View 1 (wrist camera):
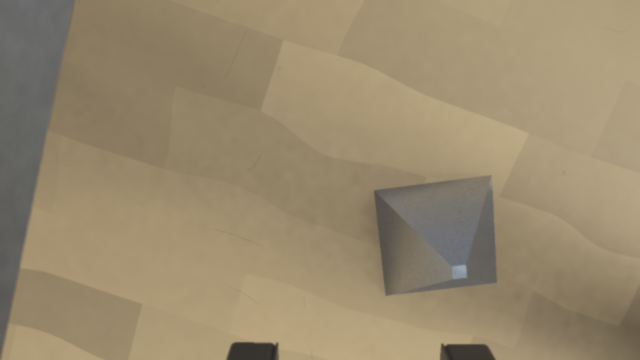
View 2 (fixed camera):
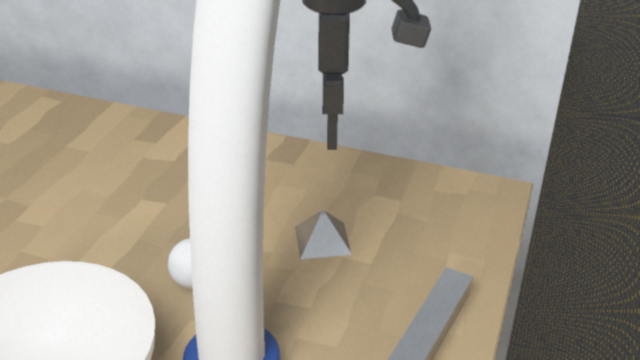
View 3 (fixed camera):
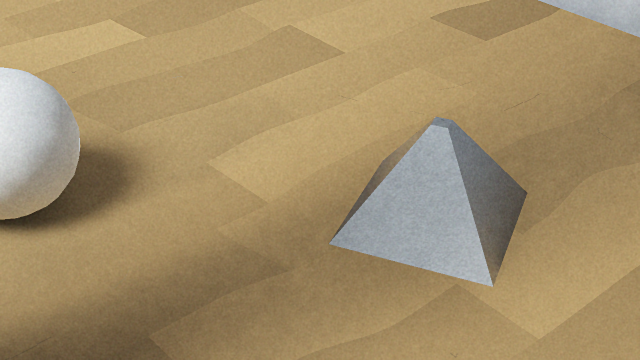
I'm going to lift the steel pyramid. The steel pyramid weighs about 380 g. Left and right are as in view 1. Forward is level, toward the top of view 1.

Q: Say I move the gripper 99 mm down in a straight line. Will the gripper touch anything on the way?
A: Yes
